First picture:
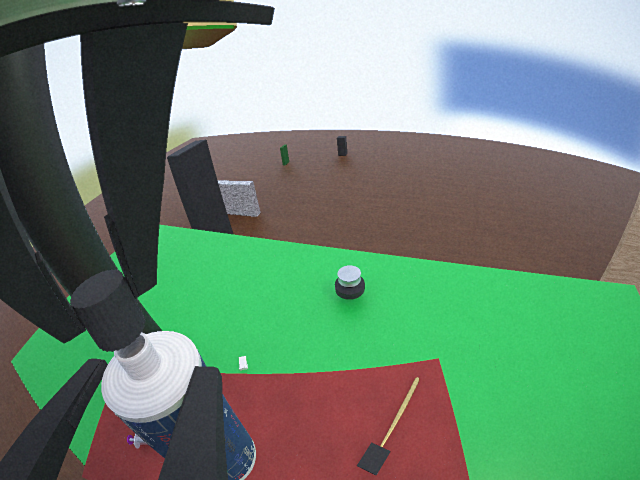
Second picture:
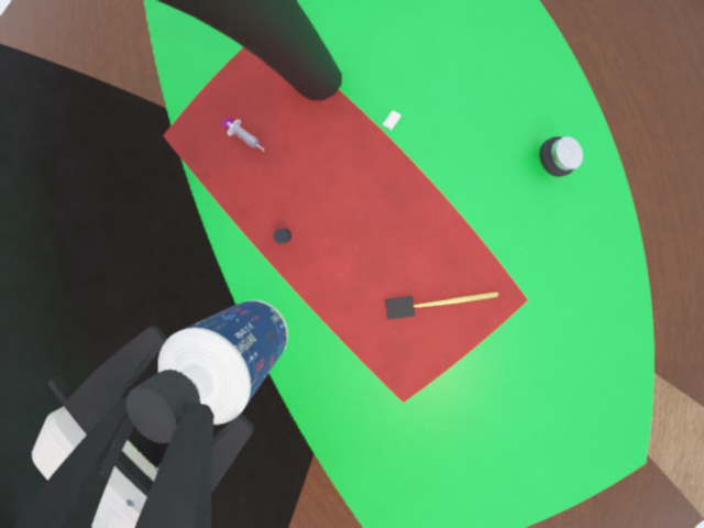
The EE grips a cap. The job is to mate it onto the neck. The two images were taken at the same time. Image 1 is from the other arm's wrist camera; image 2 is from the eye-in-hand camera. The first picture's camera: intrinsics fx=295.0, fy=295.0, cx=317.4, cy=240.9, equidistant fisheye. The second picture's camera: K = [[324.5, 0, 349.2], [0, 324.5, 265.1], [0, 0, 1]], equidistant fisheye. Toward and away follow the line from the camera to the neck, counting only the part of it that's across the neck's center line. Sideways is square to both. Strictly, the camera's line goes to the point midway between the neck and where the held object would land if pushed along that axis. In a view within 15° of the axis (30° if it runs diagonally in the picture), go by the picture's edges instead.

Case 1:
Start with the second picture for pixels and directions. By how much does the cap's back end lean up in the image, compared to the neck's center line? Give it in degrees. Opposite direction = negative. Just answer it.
0

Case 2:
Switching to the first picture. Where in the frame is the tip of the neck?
x=130, y=345

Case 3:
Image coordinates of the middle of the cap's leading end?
x=120, y=330

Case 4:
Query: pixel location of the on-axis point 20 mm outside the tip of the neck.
x=105, y=303

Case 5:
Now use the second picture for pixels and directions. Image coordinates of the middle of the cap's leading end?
x=176, y=394

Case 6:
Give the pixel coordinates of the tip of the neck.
x=185, y=391

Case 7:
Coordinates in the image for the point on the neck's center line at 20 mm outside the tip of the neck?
x=161, y=412

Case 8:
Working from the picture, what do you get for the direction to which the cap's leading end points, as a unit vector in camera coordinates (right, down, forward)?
[0.02, -0.05, 1.00]

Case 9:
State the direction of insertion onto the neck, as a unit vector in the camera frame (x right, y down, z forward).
[0.02, -0.05, 1.00]

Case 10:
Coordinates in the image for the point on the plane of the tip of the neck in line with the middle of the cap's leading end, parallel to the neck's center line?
x=184, y=388

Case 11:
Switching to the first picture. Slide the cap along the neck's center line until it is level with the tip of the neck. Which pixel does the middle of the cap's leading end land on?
x=129, y=343

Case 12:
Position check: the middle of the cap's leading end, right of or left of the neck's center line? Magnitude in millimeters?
0 mm

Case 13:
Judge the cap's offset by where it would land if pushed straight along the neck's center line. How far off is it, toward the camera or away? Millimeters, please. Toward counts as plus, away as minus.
-2 mm
